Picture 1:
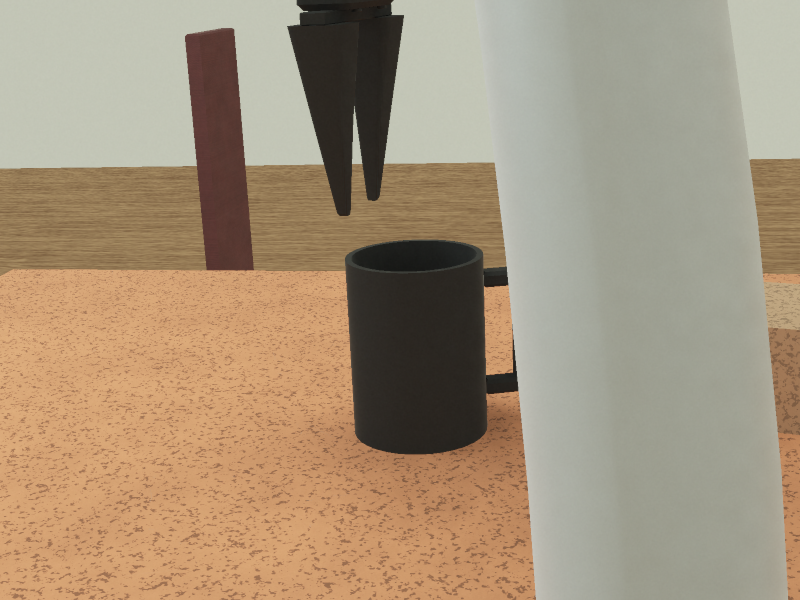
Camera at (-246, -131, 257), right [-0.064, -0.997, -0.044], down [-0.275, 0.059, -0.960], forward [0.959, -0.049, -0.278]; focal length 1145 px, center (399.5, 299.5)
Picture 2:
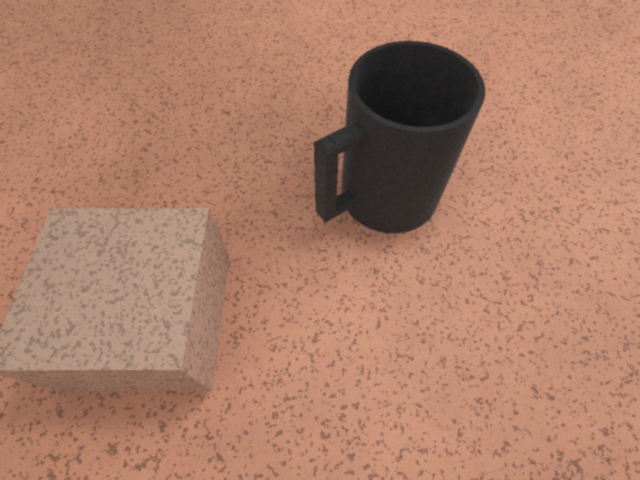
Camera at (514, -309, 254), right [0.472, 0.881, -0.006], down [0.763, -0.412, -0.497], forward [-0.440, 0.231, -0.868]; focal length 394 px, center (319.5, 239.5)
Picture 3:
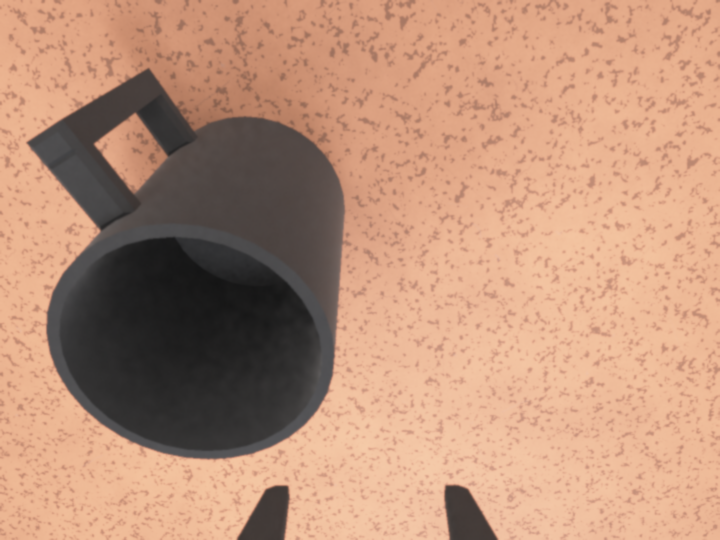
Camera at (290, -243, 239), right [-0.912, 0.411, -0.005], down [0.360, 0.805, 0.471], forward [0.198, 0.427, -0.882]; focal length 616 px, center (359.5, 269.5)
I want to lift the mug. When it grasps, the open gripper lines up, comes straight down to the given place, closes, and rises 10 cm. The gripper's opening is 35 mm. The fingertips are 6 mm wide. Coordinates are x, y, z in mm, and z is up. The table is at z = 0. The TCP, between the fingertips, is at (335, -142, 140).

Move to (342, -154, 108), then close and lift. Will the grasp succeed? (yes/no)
no

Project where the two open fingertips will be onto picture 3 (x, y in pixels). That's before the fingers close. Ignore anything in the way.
(258, 377) and (389, 377)
